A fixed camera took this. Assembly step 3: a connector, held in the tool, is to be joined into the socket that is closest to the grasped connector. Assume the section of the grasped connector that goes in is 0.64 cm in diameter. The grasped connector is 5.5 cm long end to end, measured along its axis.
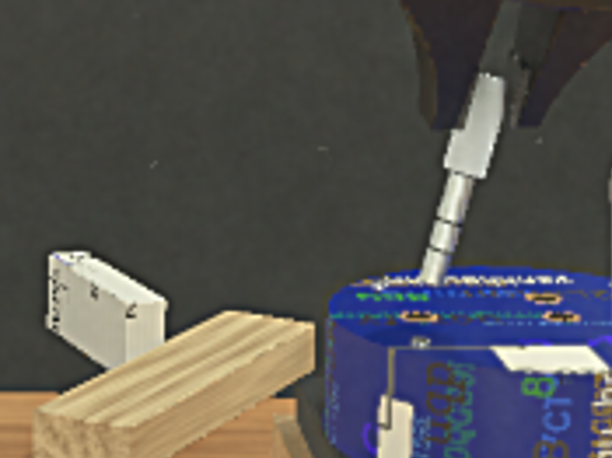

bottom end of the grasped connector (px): (430, 285)
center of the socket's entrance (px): (419, 317)
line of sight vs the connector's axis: 82.4 degrees
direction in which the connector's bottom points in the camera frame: [-0.26, 0.96, 0.10]
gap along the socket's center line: 9.2 mm
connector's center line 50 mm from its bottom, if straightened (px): (439, 90)
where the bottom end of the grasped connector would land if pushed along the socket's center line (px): (428, 320)

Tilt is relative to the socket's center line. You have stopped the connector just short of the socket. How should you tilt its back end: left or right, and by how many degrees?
Left, 13.4°

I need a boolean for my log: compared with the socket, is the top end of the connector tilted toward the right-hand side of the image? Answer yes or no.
yes

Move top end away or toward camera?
toward

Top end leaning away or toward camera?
away

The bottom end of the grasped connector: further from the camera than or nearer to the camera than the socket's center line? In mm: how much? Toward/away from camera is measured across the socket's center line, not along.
Unclear from this view: somewhere between 11.0 mm nearer and 3.0 mm further. I'd look again from closer, or from another side.

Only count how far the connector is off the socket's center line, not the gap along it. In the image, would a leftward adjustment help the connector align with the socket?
Yes

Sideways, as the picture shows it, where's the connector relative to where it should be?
Too far right
